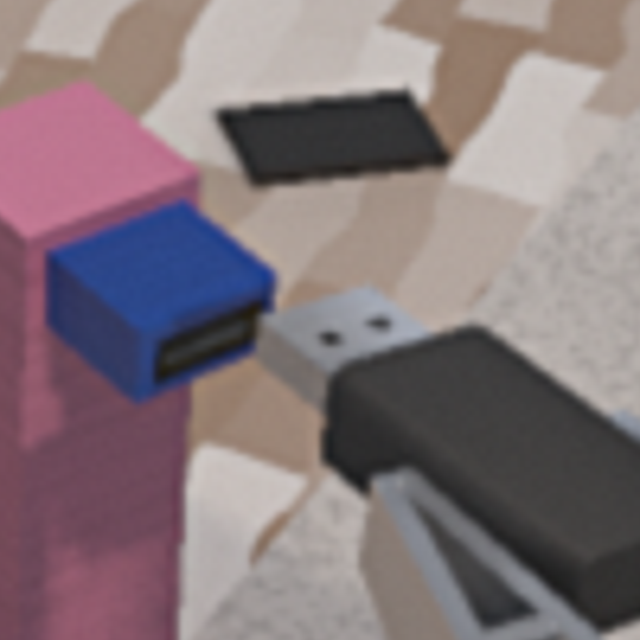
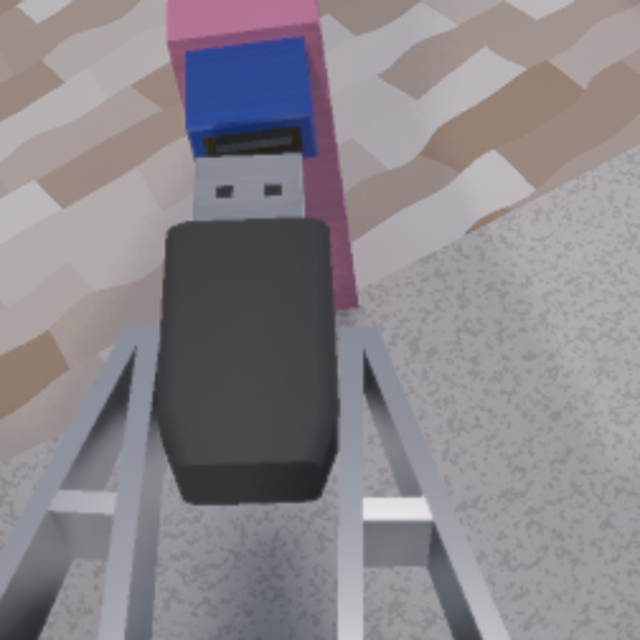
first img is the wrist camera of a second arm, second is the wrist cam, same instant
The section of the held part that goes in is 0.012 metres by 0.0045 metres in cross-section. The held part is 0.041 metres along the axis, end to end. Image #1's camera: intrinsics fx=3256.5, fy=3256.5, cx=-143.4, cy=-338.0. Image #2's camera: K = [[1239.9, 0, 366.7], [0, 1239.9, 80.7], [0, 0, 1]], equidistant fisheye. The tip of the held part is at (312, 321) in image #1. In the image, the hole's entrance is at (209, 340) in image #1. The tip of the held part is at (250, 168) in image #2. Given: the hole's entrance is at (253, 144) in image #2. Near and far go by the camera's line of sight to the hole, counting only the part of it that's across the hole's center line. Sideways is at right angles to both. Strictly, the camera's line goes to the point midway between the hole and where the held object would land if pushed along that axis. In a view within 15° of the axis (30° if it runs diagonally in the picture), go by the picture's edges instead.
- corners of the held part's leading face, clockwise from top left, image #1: (257, 315), (369, 282), (364, 327), (253, 361)
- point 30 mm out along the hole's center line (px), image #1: (432, 527)
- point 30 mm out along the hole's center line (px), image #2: (265, 342)
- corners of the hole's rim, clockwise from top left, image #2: (201, 137), (299, 125), (304, 151), (208, 163)
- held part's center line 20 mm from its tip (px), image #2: (249, 307)
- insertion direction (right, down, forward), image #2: [-0.11, -0.69, 0.71]
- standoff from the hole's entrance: 12.9 mm
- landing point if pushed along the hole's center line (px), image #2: (245, 88)
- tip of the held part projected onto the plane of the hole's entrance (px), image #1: (219, 247)

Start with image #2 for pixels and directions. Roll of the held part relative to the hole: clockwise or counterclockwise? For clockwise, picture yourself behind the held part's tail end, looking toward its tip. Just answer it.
clockwise

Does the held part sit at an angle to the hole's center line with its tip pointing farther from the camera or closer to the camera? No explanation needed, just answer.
farther

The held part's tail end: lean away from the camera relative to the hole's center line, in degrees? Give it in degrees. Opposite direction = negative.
-3

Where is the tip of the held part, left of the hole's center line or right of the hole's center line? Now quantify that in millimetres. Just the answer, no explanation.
0.6 mm left

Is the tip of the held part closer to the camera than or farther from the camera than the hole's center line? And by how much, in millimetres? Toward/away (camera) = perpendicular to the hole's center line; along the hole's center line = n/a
9.9 mm closer
